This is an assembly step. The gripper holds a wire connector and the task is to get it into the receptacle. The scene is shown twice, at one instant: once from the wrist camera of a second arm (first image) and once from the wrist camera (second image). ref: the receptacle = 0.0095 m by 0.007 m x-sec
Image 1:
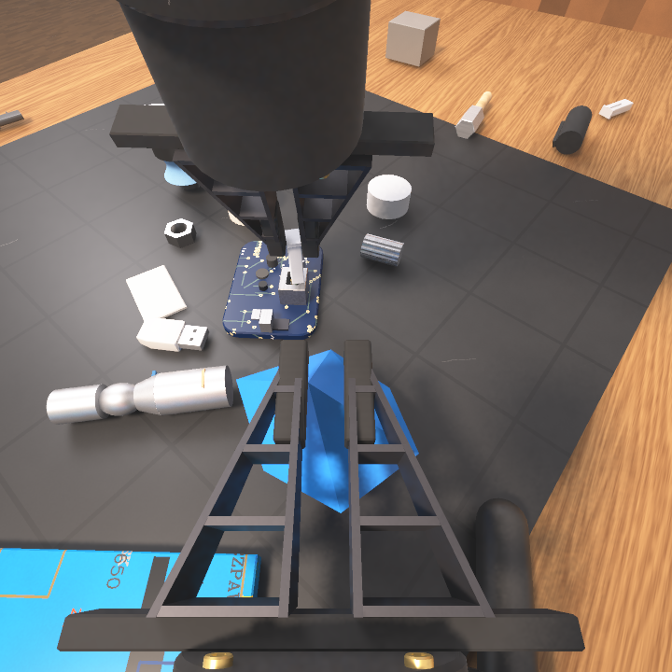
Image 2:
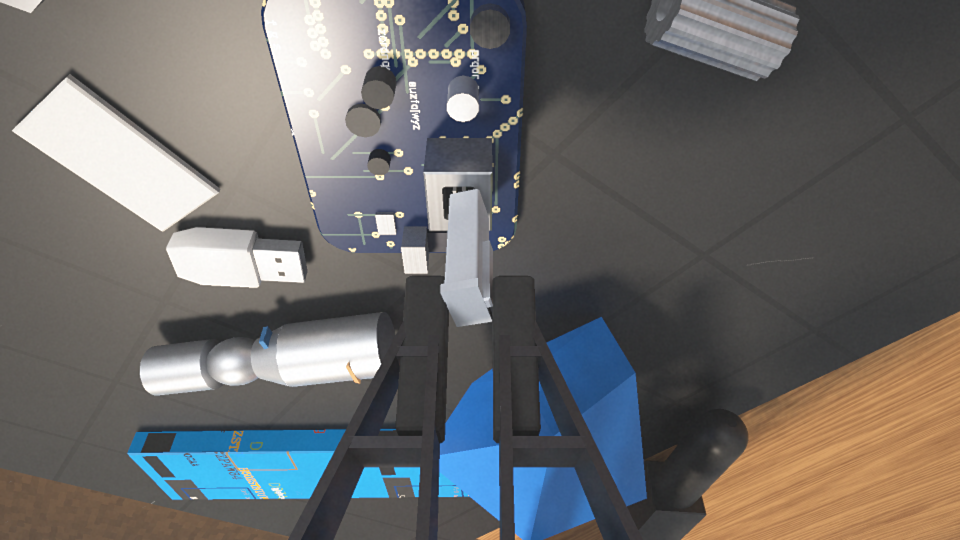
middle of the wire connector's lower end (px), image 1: [297, 277]
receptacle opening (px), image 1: [293, 278]
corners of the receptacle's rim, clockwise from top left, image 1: [287, 271], [300, 271], [298, 285], [285, 284]
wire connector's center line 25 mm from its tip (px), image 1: [293, 241]
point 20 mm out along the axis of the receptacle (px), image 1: [289, 250]
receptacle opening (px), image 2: [459, 203]
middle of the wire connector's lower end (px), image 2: [469, 206]
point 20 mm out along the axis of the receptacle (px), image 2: [456, 271]
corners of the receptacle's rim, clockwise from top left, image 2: [441, 186], [475, 186], [475, 220], [443, 220]
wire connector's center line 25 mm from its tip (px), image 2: [467, 294]
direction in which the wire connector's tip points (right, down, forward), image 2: [0.00, -0.73, 0.68]
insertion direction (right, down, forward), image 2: [0.00, -0.73, 0.68]
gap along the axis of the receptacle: 0.6 mm
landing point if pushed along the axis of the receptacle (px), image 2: [469, 204]
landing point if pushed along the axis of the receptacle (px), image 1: [297, 278]
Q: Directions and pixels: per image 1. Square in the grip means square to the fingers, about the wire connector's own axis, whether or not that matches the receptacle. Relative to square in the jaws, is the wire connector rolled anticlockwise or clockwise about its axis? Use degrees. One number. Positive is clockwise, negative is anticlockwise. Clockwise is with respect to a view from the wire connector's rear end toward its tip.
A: -15
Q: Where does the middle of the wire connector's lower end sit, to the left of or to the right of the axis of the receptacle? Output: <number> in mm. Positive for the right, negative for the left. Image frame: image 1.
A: 2.2
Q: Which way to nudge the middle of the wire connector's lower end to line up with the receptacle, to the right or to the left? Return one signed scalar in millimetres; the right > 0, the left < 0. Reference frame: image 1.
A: -2.2
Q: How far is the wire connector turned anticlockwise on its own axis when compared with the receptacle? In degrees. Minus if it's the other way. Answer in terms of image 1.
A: 15
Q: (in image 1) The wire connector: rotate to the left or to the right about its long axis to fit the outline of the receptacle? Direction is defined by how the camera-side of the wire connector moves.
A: left
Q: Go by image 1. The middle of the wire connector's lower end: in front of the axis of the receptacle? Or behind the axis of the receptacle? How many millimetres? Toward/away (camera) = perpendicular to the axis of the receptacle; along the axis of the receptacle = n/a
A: in front, 0.6 mm
